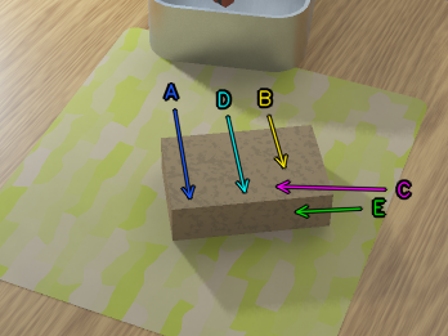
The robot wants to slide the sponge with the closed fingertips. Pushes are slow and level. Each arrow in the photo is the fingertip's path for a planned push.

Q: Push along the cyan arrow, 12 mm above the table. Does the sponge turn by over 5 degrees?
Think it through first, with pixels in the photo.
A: The push goes from (227, 116) to (244, 191).
In the photo, it goes mostly down.
The center of mass is at (244, 181).
The push's line passes through the center of mass.
Pushing down, through the center of mass, slides it with almost no turn.
Answer: No
